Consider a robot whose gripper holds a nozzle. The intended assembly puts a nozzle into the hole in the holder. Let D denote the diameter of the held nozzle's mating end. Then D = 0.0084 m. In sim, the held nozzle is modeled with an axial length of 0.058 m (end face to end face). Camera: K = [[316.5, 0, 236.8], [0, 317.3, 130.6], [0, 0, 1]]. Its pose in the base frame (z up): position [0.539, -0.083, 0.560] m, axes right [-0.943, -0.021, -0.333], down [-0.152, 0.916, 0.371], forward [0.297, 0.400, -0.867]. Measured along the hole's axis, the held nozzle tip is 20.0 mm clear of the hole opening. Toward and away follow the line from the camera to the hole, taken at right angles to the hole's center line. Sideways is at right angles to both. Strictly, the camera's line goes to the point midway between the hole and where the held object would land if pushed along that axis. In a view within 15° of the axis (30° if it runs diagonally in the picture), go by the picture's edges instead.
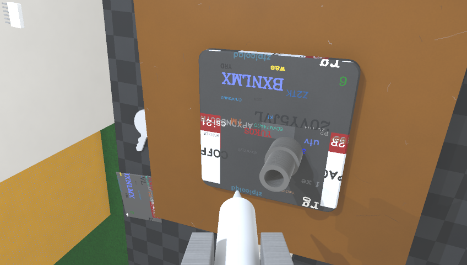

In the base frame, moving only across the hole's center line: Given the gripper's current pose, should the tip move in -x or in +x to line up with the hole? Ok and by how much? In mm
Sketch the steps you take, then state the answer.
Move right ≈ 12.4 mm, along [-0.93, 0.36, 0.00]
Move away from the camera ≈ -3.1 mm, along [0.36, 0.93, 0.00]
x: 12.4 × -0.93 + -3.1 × 0.36 = -12.6 mm
Answer: 12.6 mm -x
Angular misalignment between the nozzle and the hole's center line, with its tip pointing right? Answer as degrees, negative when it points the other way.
-16
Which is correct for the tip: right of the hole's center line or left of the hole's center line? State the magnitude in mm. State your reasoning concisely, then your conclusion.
Tip at [237, 192], hole at [273, 178]
Gap along the axis ≈ 20.0 mm
Pushed straight in, it lands at [250, 171]
Its miss has a component of 24.5 px left
Scale that way ≈ 1.97 px/mm
Offset = 24.5 / 1.97 = 12.4 mm
Answer: 12.4 mm left
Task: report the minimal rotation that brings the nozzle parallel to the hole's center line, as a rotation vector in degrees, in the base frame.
[-6, 19, 0]
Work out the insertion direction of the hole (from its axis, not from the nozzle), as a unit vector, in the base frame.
[0.00, 0.00, -1.00]
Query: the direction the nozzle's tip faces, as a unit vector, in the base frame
[0.33, 0.11, -0.94]
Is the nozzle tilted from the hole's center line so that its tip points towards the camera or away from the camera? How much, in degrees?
13° away
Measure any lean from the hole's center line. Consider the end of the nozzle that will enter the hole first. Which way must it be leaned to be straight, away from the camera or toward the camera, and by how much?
Toward the camera, 13°
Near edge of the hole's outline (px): [278, 171]
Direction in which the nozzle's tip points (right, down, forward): [0.00, -0.30, 0.95]
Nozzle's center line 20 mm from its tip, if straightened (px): [220, 218]
